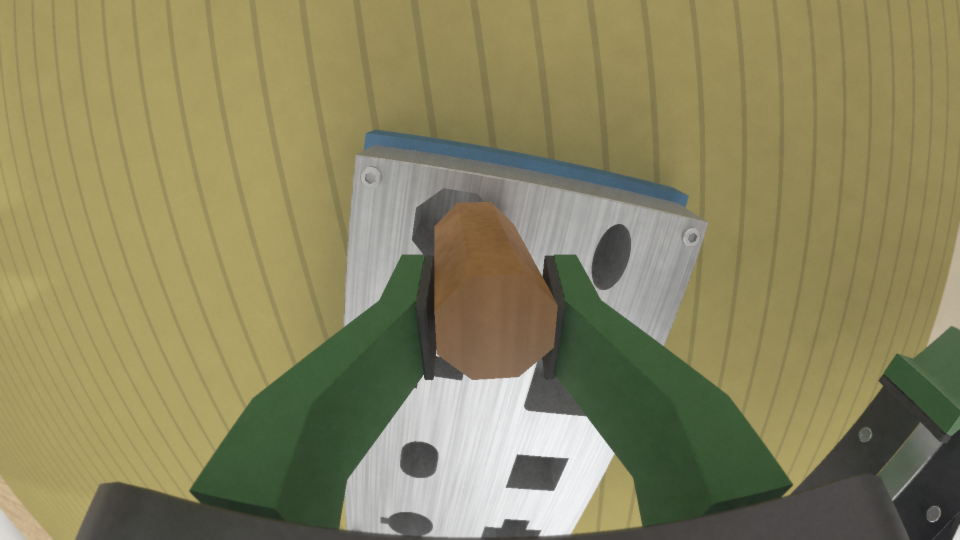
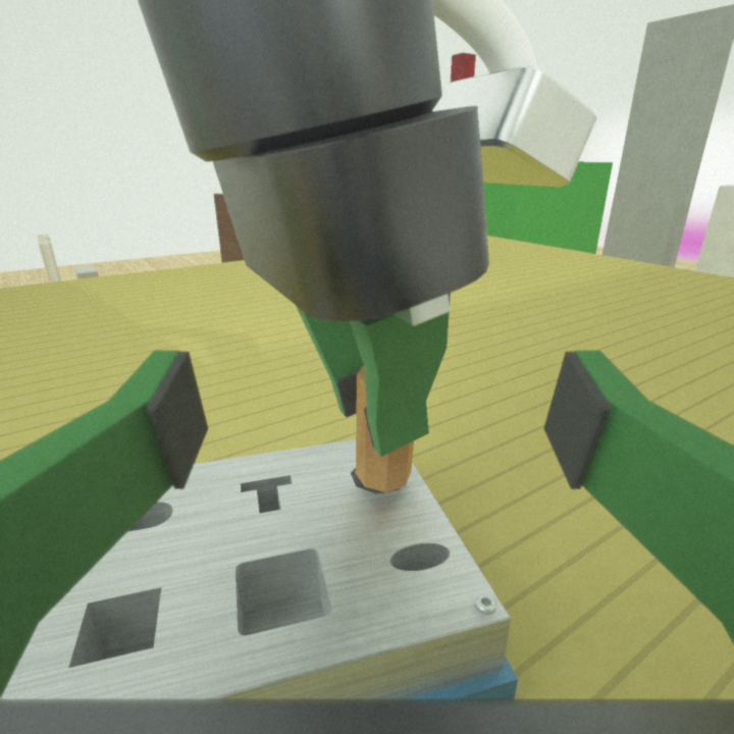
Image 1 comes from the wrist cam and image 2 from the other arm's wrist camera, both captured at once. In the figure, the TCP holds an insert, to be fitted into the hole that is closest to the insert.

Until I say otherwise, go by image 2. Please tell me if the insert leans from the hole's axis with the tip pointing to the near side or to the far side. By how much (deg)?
5° to the far side

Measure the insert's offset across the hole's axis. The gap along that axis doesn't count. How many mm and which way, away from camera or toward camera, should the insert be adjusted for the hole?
5.6 mm away from the camera.

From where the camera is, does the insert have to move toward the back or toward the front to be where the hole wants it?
back

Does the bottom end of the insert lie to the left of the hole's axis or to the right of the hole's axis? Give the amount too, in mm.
1.8 mm right
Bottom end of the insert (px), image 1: (474, 240)
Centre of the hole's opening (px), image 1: (454, 230)
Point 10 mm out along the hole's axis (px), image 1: (452, 241)
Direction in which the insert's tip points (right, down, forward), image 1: [-0.09, -0.40, 0.91]
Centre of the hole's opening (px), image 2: (379, 475)
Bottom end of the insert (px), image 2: (383, 472)
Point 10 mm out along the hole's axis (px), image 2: (379, 455)
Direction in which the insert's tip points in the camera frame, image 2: [-0.02, 0.88, 0.48]
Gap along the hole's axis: 5.5 mm
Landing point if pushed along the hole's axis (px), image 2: (383, 483)
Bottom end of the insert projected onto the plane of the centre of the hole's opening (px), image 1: (474, 234)
